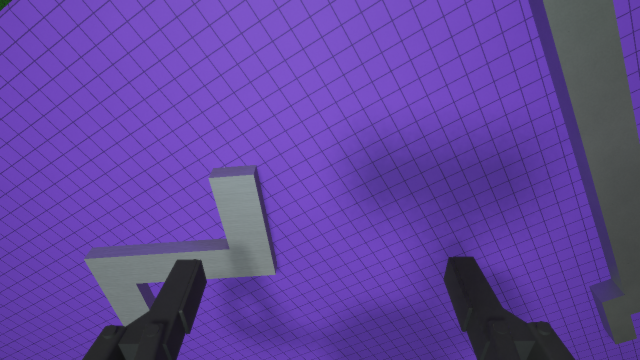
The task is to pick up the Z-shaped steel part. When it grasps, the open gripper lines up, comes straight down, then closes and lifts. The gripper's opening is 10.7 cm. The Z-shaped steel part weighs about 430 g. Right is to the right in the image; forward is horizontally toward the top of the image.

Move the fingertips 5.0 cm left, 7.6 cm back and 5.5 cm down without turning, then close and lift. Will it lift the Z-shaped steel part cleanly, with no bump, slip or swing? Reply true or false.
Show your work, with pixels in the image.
Open fingertips: (170, 289) and (328, 287)
Their height above the table: 0.6 cm
Way in: clear.
Between the pads: nothing. They close 0.5 cm to the side of it.
Answer: false

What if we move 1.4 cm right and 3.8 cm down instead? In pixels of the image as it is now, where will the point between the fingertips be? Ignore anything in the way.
(349, 215)

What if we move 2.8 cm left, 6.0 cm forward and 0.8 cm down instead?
(249, 139)

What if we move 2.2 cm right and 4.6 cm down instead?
(364, 206)

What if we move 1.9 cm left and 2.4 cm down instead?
(285, 233)

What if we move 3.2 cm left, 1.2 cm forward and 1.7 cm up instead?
(242, 280)

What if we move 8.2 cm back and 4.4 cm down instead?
(323, 307)

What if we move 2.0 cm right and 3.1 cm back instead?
(365, 314)
